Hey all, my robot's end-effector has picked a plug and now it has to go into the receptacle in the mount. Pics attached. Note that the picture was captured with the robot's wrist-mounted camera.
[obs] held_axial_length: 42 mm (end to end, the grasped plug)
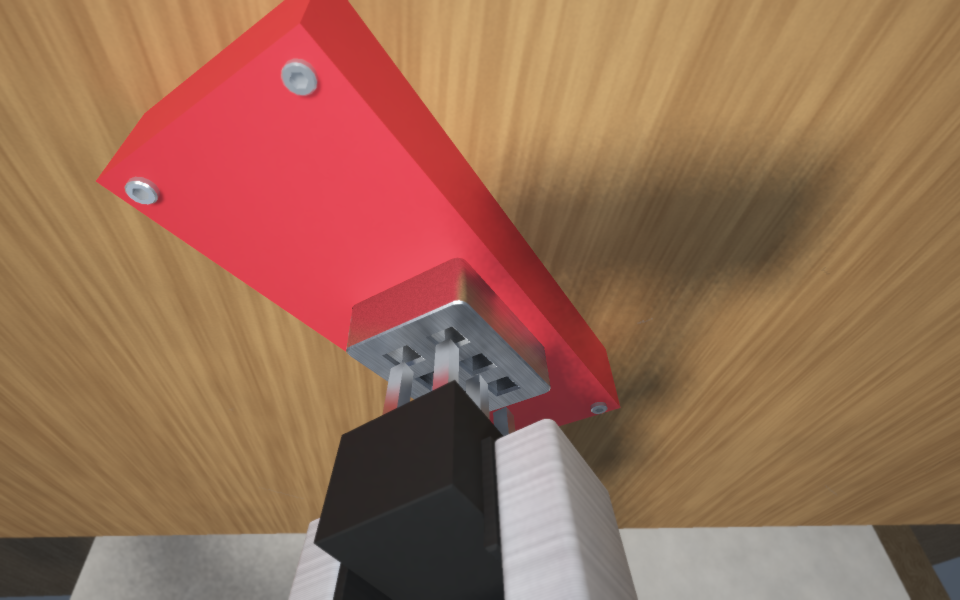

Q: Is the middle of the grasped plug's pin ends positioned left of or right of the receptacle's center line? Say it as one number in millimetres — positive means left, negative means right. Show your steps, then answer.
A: Tip at (454, 392), receptacle at (455, 372)
Gap along the axis ≈ 5.7 mm
Pushed straight in, it lands at (454, 371)
Its miss has a component of 1.0 px left
Scale that way ≈ 4.22 px/mm
Offset = 1.0 / 4.22 = 0.2 mm
=> 0.2

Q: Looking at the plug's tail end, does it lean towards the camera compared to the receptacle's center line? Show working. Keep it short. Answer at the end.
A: If it were straight, the plug would be seen about 60° from end-on
It's seen about 43° from end-on
Its tail end leans 60 - 43 = 17° towards the camera, so its tip points away from the camera
=> yes

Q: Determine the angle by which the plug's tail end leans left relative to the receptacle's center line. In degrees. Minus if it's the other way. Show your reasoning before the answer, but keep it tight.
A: Tip at (454, 392)
30 mm back along its center line: (452, 508)
If it were straight, that would be at (457, 530)
The difference has a component of 4.5 px left
At about 5.39 px/mm, that's 4.5 / 5.39 = 0.8 mm
Its tail end leans asin(0.8 / 30) = 2° that way, so its tip points right
=> 2

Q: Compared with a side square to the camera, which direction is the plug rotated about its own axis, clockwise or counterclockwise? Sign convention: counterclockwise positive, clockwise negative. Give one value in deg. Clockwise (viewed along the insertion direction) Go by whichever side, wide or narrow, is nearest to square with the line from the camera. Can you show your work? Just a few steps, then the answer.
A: Across its tip, its midline runs from (426, 406) to (483, 378)
Square to the camera, that would run from (420, 392) to (488, 393)
So it's rolled about 34° counterclockwise
=> 34
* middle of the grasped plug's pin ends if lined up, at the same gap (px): (455, 394)
